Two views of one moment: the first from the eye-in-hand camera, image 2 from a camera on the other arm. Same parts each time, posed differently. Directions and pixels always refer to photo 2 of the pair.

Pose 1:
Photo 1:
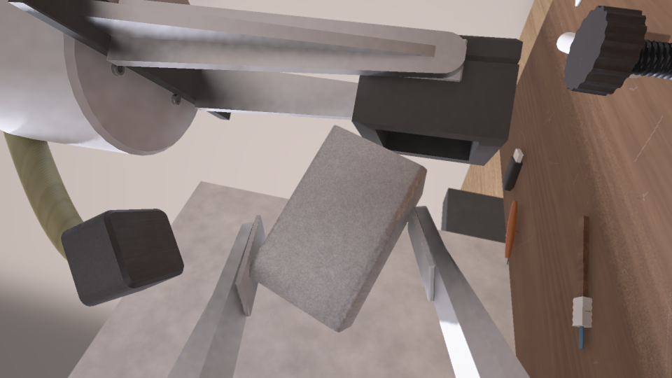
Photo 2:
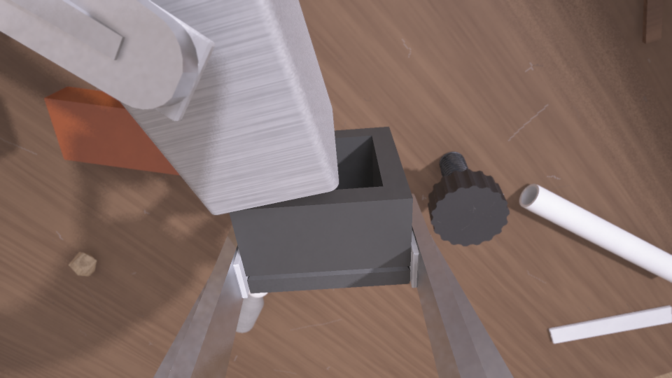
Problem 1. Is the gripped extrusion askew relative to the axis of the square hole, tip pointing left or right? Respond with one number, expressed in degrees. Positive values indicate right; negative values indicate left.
12
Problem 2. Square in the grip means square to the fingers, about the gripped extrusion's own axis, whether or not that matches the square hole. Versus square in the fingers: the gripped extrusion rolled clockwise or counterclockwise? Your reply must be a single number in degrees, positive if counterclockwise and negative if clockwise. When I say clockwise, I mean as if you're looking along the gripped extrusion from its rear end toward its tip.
6
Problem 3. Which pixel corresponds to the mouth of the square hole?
(321, 161)
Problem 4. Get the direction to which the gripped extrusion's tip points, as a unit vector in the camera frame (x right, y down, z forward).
[0.24, 0.62, 0.75]

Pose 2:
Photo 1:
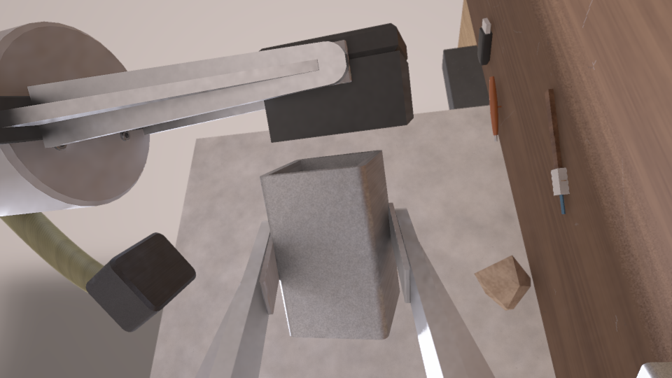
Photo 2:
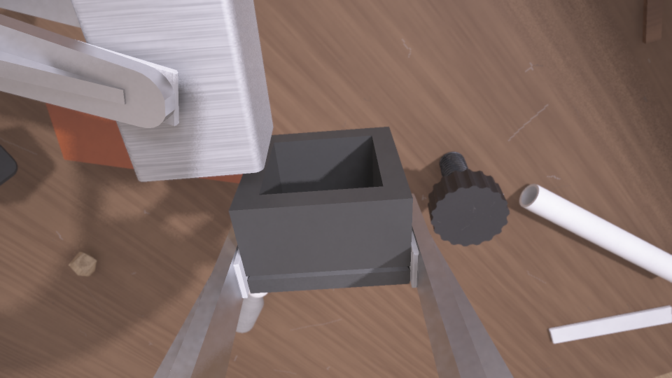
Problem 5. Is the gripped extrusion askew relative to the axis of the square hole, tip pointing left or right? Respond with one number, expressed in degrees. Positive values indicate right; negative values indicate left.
-1
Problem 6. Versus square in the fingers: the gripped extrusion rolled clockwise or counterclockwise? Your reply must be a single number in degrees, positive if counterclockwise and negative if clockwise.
15
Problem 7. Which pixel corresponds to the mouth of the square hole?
(321, 161)
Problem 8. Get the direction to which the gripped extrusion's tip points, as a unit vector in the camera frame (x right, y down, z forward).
[0.06, 0.85, 0.52]

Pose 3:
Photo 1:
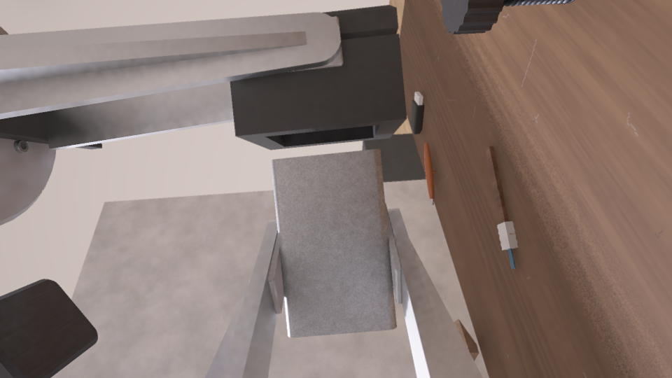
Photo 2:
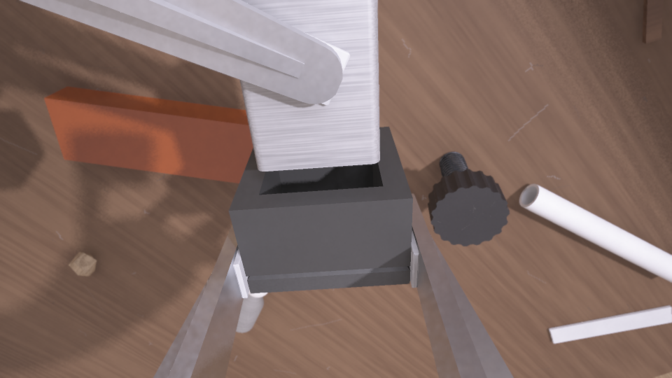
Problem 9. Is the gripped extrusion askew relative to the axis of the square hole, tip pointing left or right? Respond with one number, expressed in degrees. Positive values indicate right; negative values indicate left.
0
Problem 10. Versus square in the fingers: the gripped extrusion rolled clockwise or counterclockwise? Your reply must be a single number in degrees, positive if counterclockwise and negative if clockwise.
0
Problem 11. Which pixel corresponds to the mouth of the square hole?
(321, 161)
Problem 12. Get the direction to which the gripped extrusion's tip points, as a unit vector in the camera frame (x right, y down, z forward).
[0.07, 0.85, 0.52]

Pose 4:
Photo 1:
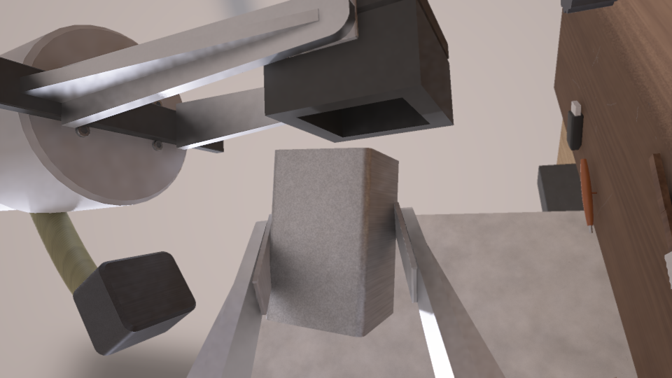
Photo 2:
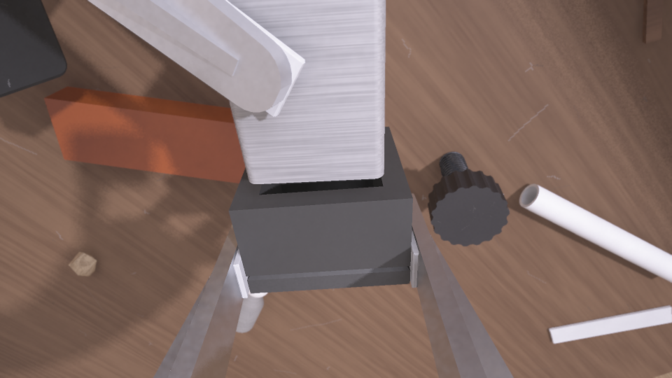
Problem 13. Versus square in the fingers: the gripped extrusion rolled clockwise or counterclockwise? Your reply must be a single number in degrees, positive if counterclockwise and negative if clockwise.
22
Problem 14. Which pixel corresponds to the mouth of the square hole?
(321, 161)
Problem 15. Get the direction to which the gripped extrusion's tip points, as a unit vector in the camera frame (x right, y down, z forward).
[0.07, 0.79, 0.61]

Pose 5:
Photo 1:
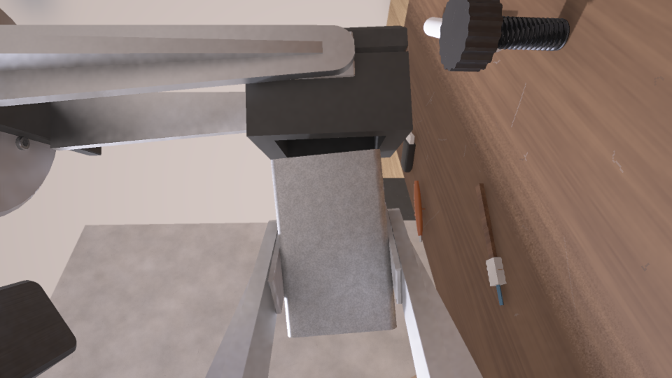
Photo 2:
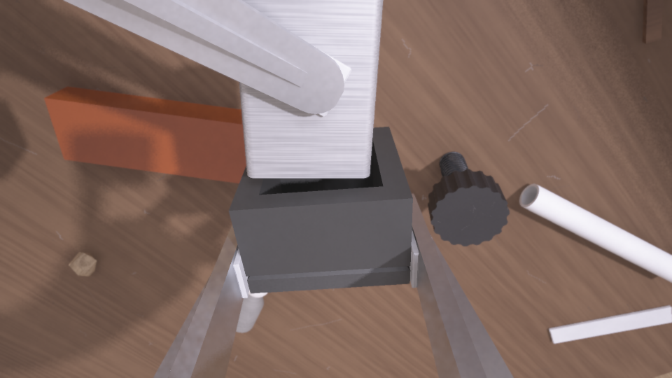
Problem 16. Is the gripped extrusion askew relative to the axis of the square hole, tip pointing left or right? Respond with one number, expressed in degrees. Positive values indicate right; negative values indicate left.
-6
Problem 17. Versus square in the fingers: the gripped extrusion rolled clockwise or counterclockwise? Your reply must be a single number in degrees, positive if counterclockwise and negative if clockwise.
0
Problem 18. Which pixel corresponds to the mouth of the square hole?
(321, 161)
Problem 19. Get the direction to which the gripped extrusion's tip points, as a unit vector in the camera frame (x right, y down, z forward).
[-0.03, 0.88, 0.48]

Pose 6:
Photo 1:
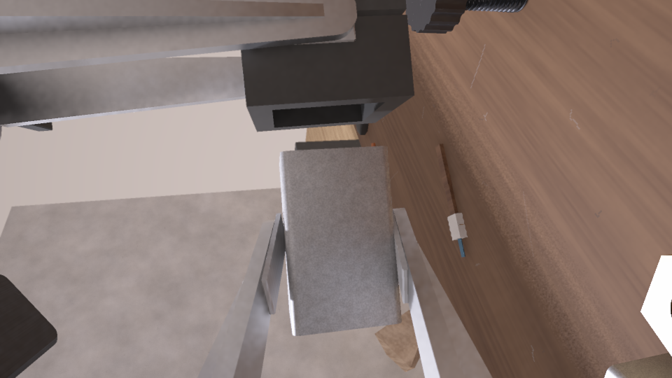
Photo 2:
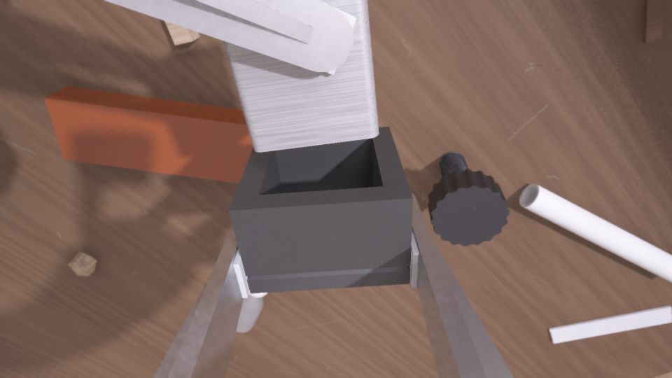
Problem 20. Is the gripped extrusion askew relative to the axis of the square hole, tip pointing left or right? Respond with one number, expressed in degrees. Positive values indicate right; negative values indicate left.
4
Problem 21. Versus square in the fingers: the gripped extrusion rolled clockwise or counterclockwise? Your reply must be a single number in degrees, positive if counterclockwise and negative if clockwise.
-11
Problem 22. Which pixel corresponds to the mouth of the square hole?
(321, 161)
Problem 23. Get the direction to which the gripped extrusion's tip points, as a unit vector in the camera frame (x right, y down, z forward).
[0.14, 0.83, 0.55]
